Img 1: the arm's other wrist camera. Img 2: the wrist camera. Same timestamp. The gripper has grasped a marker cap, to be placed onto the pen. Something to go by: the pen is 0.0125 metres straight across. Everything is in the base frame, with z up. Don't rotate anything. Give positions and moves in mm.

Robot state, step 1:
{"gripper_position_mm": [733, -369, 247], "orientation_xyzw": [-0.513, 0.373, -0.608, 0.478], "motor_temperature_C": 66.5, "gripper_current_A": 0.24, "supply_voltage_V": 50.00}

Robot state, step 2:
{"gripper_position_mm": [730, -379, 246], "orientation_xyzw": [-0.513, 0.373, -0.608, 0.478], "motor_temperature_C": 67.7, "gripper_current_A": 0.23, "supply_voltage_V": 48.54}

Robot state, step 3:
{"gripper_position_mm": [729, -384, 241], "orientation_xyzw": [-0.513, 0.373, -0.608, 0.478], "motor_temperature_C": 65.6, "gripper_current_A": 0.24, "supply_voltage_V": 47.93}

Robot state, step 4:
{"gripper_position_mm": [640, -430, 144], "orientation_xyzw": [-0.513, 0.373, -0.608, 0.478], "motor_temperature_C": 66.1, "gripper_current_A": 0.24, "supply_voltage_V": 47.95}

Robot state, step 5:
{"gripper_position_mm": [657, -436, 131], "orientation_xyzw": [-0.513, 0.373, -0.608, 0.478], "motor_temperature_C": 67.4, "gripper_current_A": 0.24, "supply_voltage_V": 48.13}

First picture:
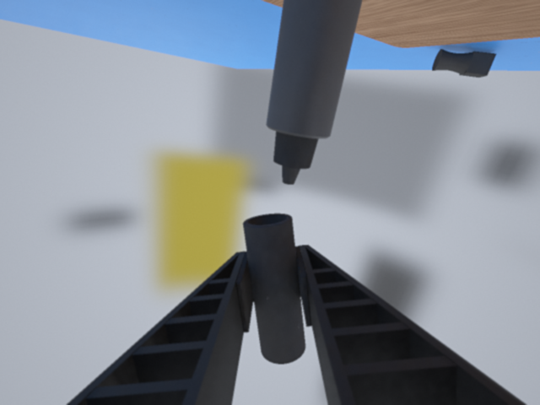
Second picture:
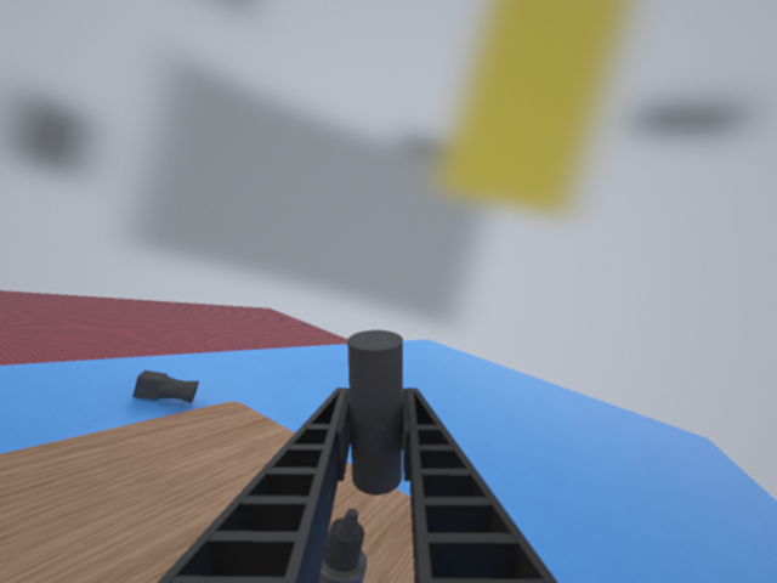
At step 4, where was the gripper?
[640, -430, 144]
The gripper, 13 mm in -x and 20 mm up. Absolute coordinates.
[644, -436, 151]
